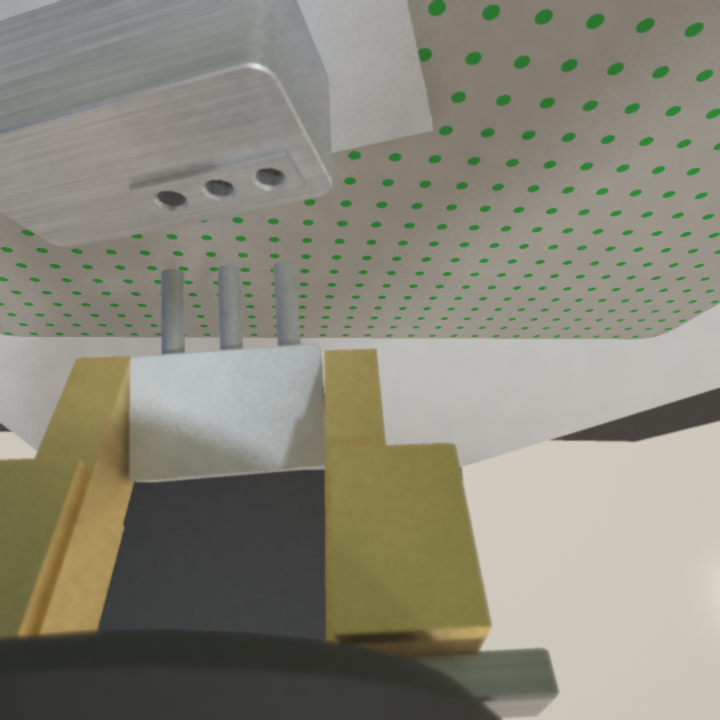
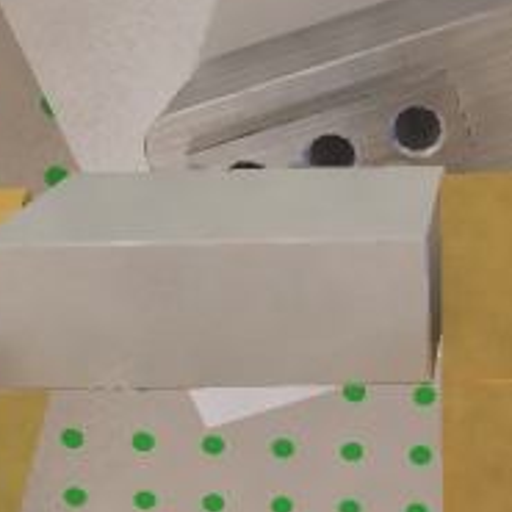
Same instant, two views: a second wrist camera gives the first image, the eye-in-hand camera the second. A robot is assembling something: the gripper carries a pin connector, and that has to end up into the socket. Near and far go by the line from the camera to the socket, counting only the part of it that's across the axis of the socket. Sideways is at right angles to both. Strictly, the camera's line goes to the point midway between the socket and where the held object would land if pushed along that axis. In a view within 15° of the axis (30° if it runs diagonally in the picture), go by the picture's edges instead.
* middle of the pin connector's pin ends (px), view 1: (228, 269)
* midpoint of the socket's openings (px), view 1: (219, 190)
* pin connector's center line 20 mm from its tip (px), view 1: (231, 359)
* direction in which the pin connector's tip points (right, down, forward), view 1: [-0.08, -0.97, 0.22]
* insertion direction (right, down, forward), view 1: [-0.04, -0.95, 0.32]
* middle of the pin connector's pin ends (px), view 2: (297, 181)
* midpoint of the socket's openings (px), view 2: (331, 158)
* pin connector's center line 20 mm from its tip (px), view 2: (262, 232)
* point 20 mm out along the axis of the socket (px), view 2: (314, 215)
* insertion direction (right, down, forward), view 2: [-0.04, -0.36, 0.93]
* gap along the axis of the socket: 0.0177 m
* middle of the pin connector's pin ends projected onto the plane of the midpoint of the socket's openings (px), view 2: (315, 134)
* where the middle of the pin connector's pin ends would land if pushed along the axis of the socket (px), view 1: (231, 199)
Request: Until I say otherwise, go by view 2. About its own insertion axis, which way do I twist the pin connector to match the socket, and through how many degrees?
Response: Counterclockwise, through 16.8 degrees.
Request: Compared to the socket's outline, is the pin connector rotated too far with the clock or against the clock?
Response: with
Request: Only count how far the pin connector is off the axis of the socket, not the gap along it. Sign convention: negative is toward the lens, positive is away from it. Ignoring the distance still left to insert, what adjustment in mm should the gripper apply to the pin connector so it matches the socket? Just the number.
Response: 2.4
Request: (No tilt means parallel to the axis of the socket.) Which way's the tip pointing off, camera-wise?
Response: Away from the camera.
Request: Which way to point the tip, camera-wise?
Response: Toward the camera.
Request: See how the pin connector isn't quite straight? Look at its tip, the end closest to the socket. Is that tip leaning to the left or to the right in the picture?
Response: Right
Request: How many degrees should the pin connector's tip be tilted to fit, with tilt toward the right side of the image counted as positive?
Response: -4.4°
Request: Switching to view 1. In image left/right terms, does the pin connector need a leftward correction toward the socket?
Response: Yes
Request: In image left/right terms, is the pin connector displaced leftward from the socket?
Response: No
